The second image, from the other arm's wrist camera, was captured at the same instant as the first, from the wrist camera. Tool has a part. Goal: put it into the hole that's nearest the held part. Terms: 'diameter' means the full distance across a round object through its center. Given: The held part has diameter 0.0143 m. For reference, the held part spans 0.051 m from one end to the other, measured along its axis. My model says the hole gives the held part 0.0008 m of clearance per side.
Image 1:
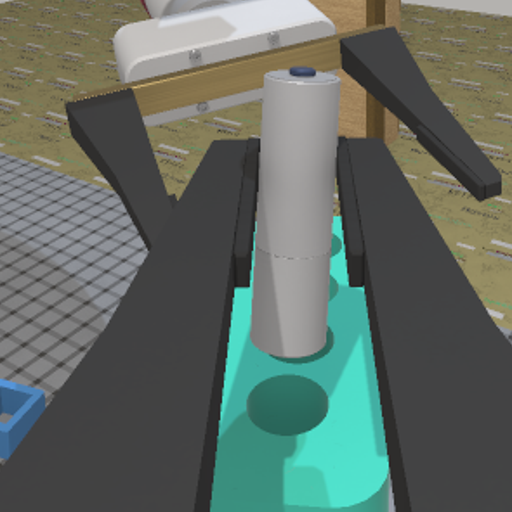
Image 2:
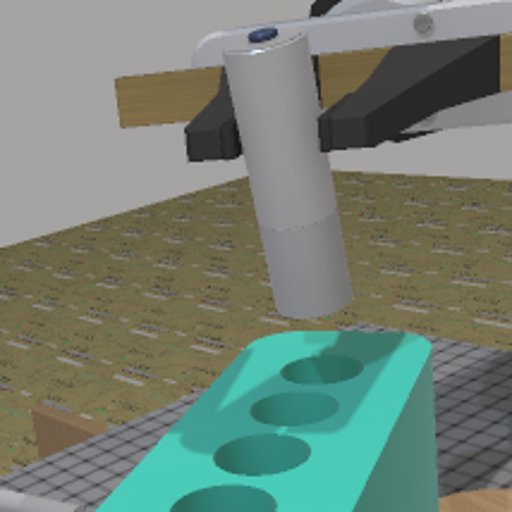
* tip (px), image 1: [287, 339]
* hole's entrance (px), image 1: [287, 403]
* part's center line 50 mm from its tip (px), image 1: [302, 75]
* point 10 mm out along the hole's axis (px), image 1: [286, 357]
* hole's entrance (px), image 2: [321, 369]
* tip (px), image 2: [314, 302]
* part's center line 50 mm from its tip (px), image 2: [263, 38]
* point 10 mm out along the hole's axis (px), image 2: [317, 320]
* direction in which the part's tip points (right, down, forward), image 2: [0.25, 0.86, 0.44]
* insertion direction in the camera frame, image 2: [0.14, 0.94, 0.32]
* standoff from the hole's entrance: 13.6 mm
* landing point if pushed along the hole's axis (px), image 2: [320, 369]
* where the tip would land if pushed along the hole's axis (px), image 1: [289, 402]
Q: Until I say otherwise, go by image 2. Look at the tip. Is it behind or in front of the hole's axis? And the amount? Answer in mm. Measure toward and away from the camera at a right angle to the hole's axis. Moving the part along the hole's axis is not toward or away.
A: in front, 0.2 mm
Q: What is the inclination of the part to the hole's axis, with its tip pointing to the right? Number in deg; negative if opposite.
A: 5
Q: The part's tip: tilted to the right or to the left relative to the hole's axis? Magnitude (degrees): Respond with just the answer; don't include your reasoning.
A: right, 5 degrees
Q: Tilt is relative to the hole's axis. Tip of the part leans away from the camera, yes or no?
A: Yes
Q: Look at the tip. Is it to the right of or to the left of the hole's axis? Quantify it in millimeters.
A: left, 0.3 mm
